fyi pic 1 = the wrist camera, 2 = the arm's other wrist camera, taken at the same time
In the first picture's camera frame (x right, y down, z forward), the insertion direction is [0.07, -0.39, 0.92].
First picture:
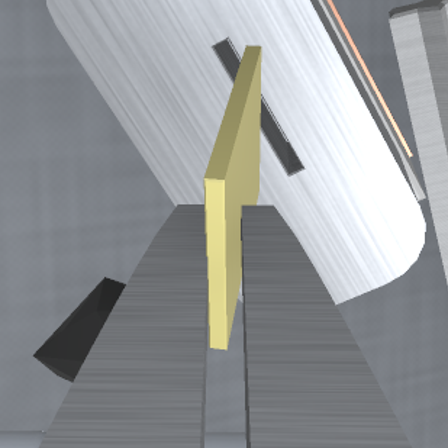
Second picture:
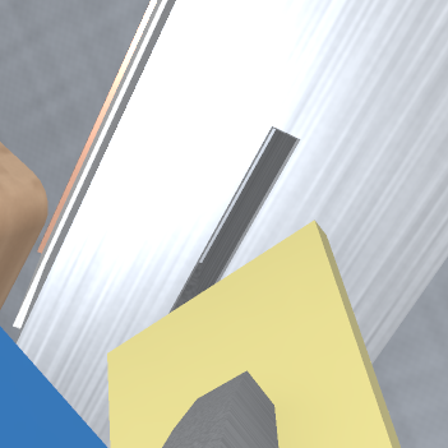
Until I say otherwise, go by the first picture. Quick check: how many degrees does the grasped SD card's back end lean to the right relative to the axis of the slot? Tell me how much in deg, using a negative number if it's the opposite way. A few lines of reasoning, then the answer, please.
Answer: Leading end at (253, 121)
30 mm back along its center line: (218, 259)
If it were straight, that would be at (249, 229)
The difference has a component of 29.6 px to the left
At about 9.24 px/mm, that's 29.6 / 9.24 = 3.2 mm
Its back end leans asin(3.2 / 30) = 6° that way, so its leading end points to the right
=> -6
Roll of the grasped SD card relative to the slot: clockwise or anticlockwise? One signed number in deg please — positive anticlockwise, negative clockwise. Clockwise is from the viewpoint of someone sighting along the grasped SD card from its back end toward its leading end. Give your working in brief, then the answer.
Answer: Across its leading end, its midline runs from (246, 120) to (260, 121)
Matched to the slot, that would run from (247, 123) to (259, 118)
So it's rolled about 30° clockwise
=> -30
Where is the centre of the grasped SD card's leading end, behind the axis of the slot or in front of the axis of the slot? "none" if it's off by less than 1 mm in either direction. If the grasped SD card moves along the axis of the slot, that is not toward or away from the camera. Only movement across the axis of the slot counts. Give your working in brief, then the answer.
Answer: The first picture: leading end at (253, 121), slot at (259, 109)
The second picture: leading end at (214, 294), slot at (229, 233)
Let g be the gap along the axis, d the offset away from the first picture's camera, and s the offset to the right in the first picture
s ≈ -0.9 mm
In the first picture it looks 1.7 mm out along the axis: 0.37 g + 0.93 d + 0.01 s = 1.7
In the second picture it looks 5.9 mm out along the axis: 0.51 g - 0.57 d - 0.65 s = 5.9
Solving: g = 8.6 mm, d = -1.6 mm
=> in front
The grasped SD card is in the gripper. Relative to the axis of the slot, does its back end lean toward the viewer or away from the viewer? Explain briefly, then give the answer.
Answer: Leading end at (253, 121)
30 mm back along its center line: (218, 259)
If it were straight, that would be at (249, 229)
The difference has a component of 33.6 px away from the viewer
At about 7.93 px/mm, that's 33.6 / 7.93 = 4.2 mm
Its back end leans asin(4.2 / 30) = 8° that way, so its leading end points toward the viewer
=> away
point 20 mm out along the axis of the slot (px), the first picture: (258, 166)
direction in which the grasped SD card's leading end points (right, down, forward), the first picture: [0.18, -0.51, 0.84]
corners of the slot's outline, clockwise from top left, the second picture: (273, 129), (296, 140), (190, 326), (169, 317)
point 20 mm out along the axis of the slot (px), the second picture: (213, 350)
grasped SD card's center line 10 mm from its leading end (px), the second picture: (225, 357)
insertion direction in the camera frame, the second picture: [0.07, -0.54, 0.84]
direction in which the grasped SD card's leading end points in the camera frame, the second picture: [-0.11, -0.55, 0.83]
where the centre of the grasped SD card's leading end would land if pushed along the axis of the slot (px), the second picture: (221, 247)
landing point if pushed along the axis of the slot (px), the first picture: (254, 99)
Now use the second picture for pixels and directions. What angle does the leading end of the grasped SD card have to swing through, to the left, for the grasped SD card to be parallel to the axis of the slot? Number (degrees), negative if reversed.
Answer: -10
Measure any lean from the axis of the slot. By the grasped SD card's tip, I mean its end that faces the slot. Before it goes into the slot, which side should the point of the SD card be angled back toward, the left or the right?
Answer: It should be angled back toward the right.
